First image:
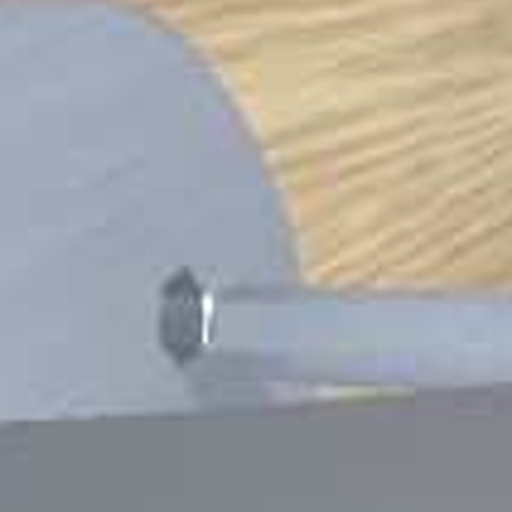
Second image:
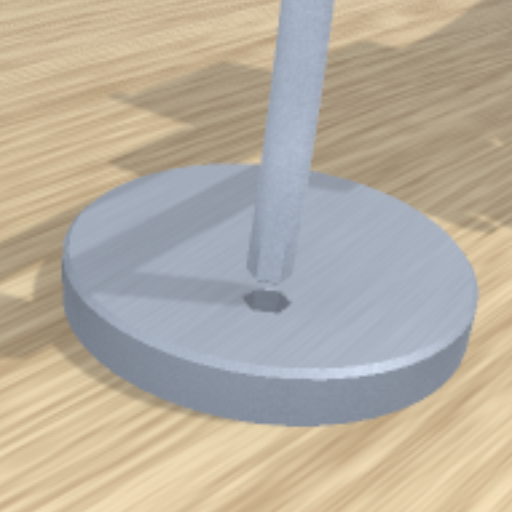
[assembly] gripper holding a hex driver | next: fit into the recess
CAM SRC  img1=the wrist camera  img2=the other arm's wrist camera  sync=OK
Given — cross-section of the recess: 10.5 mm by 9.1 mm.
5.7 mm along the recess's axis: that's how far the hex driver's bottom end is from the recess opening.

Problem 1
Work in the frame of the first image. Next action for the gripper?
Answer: Move the hex driver 1.1 mm toward the top of the picture. Then guide it straight in.
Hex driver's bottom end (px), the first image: (227, 330)
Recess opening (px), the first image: (185, 316)
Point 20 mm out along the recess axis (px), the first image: (348, 329)
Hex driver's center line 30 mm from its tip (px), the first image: (485, 342)
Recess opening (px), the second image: (266, 299)
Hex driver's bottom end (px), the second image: (268, 273)
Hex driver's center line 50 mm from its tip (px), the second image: (301, 50)
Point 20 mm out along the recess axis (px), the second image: (276, 216)
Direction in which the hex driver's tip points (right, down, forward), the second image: [-0.02, 0.81, 0.58]
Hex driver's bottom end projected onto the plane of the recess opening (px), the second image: (265, 296)
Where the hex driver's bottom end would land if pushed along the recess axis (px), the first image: (182, 327)
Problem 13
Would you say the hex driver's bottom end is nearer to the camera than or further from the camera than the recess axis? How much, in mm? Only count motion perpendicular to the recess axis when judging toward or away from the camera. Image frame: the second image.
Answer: Further, 1.2 mm
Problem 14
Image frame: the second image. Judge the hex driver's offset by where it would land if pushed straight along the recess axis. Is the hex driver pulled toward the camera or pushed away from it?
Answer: pushed
